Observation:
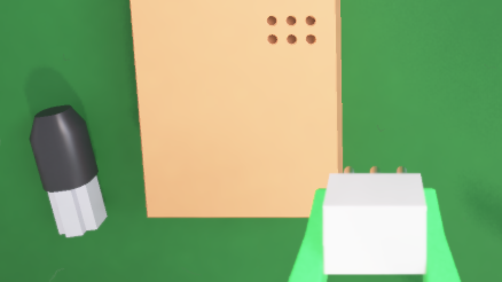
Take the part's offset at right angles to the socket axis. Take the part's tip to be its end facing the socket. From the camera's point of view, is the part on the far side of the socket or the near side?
The far side

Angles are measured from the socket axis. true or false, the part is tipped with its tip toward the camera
false

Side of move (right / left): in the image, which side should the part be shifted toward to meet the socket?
Left

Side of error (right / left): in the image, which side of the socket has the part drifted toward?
Right
